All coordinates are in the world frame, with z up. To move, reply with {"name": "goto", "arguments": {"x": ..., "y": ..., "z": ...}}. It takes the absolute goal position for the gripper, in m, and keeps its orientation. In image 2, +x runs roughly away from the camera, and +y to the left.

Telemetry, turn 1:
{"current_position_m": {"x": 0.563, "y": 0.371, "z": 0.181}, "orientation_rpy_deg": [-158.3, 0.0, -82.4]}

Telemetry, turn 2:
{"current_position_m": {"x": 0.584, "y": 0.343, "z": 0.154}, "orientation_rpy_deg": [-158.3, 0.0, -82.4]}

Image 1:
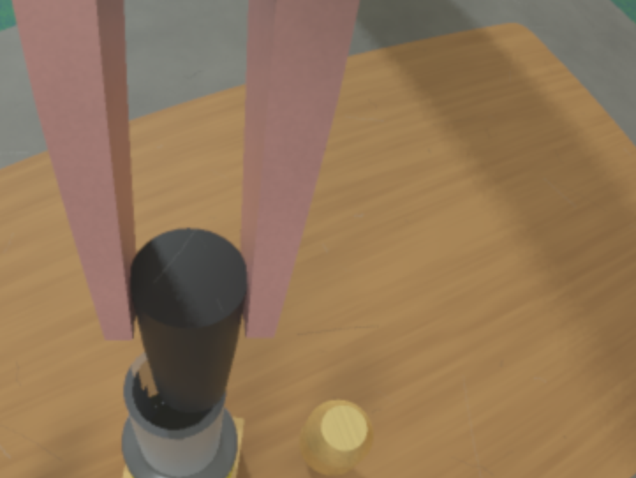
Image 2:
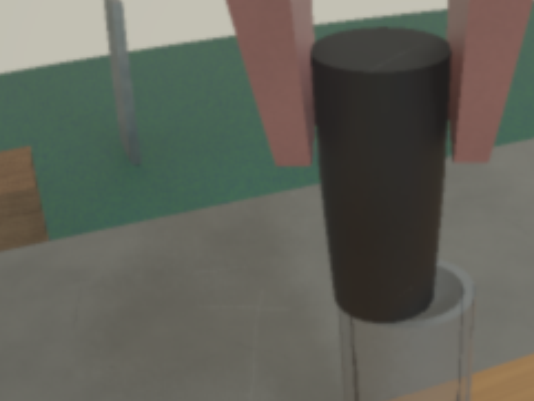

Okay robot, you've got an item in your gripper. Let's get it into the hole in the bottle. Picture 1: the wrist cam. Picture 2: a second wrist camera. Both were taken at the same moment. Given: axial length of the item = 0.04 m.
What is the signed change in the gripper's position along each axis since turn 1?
{"x": 0.021, "y": -0.028, "z": -0.027}
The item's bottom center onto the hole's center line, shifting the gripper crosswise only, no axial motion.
{"name": "goto", "arguments": {"x": 0.587, "y": 0.340, "z": 0.154}}
